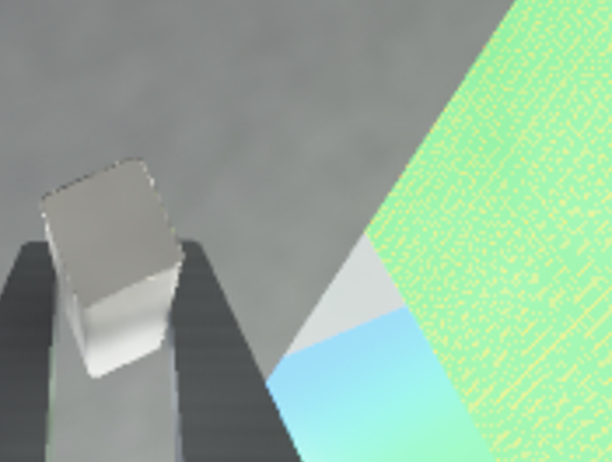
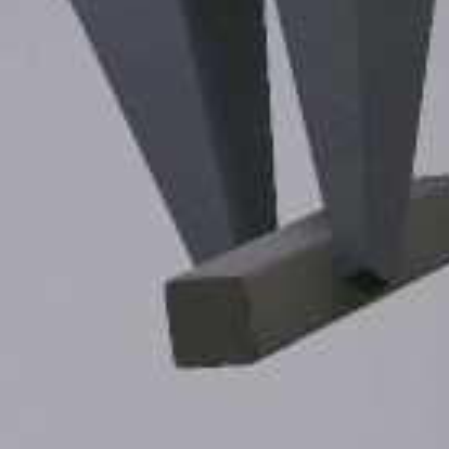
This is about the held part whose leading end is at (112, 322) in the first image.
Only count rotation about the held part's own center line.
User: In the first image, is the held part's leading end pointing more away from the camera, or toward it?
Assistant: Away
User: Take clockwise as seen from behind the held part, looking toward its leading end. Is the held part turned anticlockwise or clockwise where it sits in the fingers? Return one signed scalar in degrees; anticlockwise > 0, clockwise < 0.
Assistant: +22.6
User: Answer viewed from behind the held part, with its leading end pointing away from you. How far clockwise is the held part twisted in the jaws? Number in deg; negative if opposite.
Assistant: -22.6
